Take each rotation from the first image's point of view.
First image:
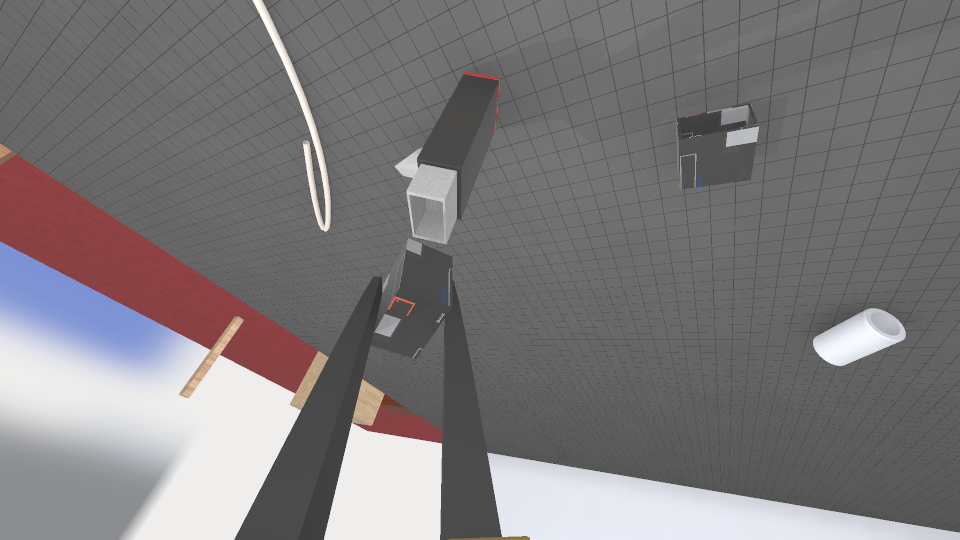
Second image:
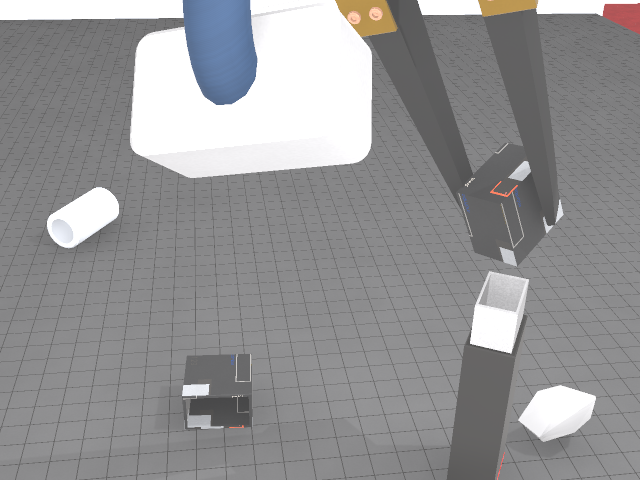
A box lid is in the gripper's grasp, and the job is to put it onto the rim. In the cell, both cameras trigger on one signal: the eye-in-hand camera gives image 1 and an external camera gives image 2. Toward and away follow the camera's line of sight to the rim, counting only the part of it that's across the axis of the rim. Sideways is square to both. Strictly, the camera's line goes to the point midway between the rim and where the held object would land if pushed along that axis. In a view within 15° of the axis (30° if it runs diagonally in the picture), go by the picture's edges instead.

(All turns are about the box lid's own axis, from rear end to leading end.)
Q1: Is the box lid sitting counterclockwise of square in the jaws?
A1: No
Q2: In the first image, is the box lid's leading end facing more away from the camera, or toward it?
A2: Away
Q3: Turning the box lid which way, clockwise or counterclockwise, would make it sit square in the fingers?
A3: Counterclockwise
